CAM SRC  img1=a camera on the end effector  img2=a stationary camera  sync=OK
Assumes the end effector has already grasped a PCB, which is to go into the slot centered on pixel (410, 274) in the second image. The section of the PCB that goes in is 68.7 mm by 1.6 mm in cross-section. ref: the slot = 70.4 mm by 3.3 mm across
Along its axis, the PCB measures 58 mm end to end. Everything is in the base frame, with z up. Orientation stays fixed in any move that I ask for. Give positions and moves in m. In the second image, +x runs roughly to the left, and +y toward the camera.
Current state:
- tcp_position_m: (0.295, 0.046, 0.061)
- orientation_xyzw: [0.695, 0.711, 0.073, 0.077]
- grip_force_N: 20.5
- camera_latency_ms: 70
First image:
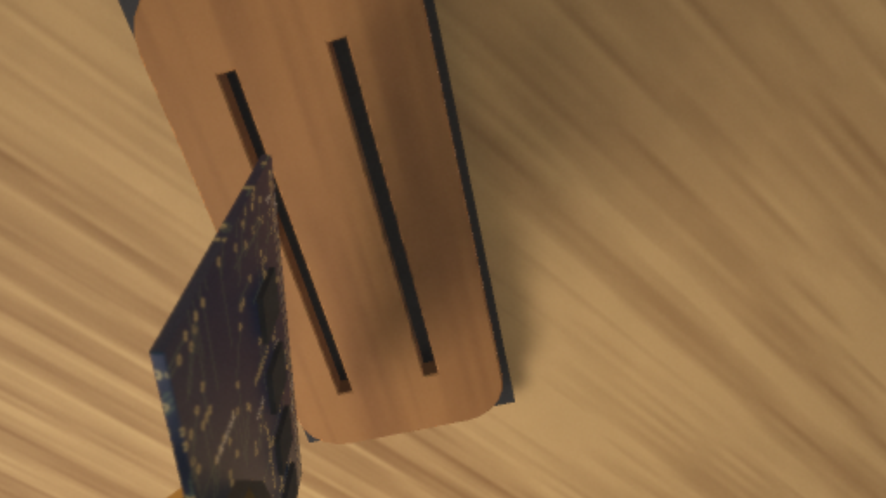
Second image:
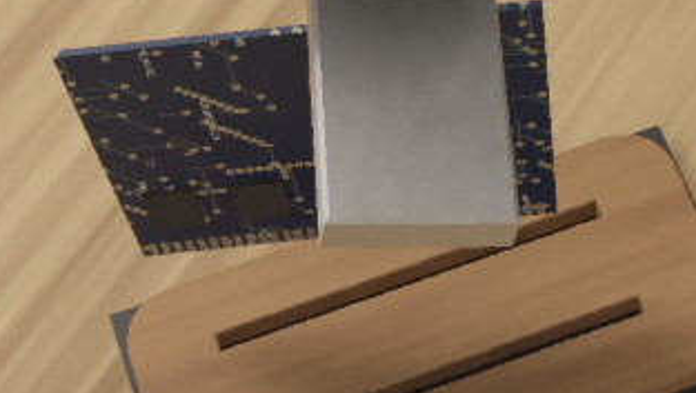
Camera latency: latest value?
70 ms
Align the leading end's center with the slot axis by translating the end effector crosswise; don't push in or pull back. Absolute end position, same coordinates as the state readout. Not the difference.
(0.287, 0.046, 0.061)
